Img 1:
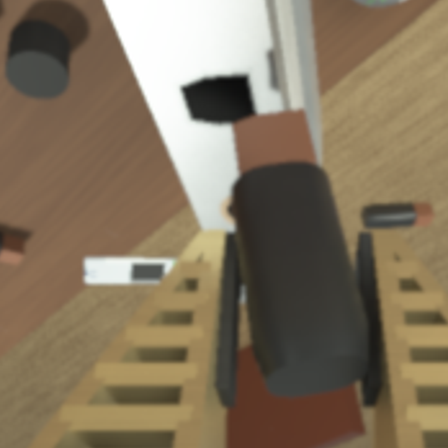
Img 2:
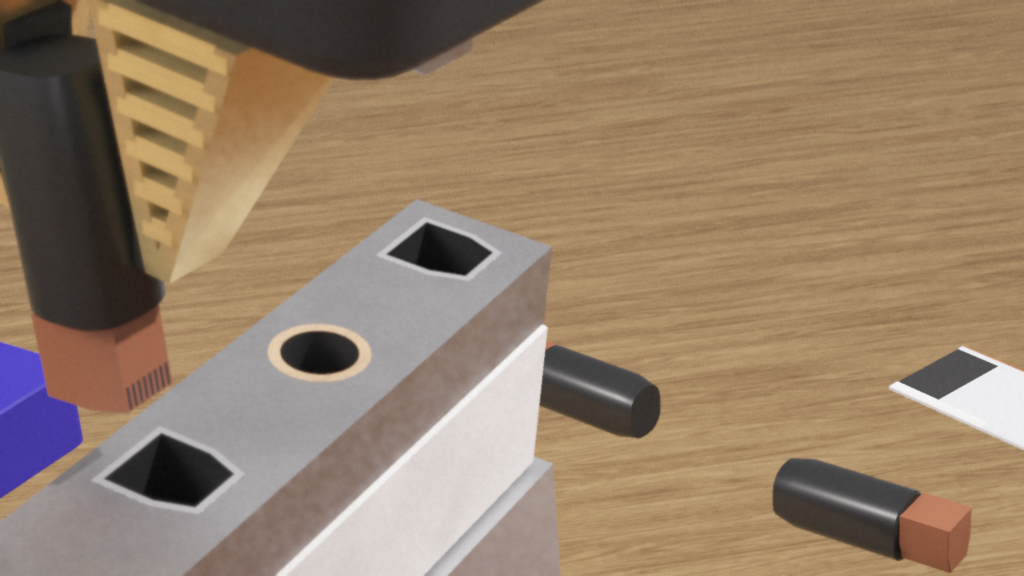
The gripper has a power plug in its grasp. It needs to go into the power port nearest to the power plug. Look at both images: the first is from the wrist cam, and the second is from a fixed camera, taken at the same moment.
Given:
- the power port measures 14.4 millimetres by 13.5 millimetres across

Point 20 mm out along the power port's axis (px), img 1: [212, 178]

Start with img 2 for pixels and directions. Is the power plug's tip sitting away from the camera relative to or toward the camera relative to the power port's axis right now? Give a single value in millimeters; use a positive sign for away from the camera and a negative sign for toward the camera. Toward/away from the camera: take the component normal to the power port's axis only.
7

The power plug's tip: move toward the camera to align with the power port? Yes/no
Yes
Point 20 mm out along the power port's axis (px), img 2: [173, 356]
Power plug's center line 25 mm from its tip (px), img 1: [289, 240]
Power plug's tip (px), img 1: [268, 136]
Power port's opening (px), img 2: [173, 473]

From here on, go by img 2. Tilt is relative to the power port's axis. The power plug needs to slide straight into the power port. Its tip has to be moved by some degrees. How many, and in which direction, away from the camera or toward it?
5 degrees, away from the camera.

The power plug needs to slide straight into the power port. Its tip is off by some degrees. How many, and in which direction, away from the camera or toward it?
5 degrees, toward the camera.

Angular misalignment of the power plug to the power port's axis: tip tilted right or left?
Right

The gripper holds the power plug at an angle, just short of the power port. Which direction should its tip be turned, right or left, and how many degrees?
Left, 8 degrees
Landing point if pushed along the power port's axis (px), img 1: [270, 99]

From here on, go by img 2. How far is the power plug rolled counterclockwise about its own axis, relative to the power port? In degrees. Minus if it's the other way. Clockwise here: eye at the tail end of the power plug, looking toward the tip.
-6

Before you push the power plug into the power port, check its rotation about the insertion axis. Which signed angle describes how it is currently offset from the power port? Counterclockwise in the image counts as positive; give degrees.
-6°
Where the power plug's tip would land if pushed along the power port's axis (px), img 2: [116, 446]

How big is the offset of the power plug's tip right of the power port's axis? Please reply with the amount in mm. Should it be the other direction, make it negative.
-8

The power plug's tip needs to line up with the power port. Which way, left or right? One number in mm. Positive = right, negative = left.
8
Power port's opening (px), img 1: [219, 101]
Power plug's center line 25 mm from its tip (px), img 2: [85, 229]
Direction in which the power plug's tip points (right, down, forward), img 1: [-0.17, -0.83, 0.53]
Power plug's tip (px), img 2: [115, 387]

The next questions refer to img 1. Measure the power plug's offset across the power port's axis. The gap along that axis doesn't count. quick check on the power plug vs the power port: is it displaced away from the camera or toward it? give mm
toward the camera, 2 mm
